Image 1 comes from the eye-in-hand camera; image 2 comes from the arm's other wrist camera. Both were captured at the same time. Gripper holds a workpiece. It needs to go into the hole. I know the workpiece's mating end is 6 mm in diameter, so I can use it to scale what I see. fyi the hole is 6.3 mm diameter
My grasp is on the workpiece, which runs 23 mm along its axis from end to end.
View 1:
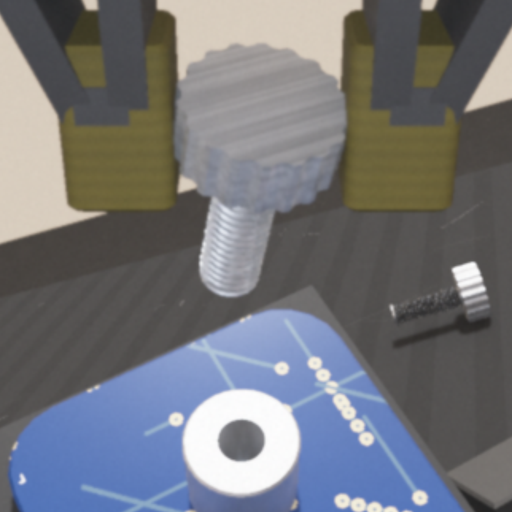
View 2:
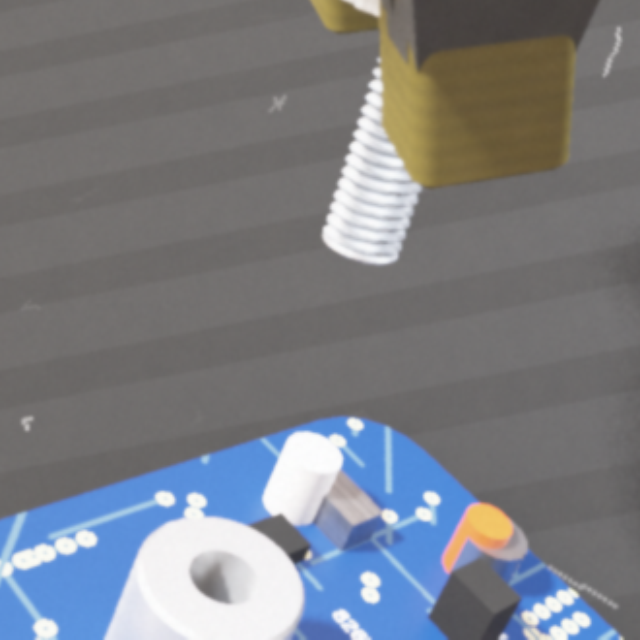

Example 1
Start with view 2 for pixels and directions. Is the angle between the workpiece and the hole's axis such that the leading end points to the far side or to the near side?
Near side

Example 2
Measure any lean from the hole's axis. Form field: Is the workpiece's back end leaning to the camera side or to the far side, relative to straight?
The back end leans 7° to the far side.

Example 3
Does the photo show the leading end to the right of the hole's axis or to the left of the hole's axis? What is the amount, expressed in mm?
0 mm

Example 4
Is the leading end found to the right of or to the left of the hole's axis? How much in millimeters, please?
0 mm

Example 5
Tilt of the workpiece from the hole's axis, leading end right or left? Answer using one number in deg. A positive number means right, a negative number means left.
5

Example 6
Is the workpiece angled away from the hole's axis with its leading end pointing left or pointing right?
Right

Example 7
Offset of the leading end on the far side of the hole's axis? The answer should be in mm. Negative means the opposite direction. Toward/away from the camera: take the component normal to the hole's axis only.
-1

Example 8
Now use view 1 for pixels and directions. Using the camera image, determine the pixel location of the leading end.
(228, 274)

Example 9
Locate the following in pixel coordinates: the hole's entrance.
(241, 440)

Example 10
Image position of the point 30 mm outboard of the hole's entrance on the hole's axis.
(237, 307)

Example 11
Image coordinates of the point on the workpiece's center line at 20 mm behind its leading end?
(258, 131)

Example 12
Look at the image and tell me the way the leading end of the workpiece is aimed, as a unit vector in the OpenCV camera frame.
[-0.15, 0.60, 0.79]

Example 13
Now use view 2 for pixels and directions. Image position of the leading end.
(359, 248)

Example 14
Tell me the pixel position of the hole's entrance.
(223, 576)

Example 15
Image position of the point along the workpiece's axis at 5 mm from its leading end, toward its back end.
(379, 186)

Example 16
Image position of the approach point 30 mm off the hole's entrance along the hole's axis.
(347, 293)

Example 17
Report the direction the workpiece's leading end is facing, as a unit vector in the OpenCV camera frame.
[-0.31, 0.91, 0.27]

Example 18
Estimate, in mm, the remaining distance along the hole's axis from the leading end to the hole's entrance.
35 mm

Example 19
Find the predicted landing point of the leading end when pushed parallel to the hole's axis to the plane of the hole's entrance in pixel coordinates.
(214, 583)

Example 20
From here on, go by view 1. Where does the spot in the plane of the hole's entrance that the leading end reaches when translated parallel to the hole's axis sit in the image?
(235, 433)
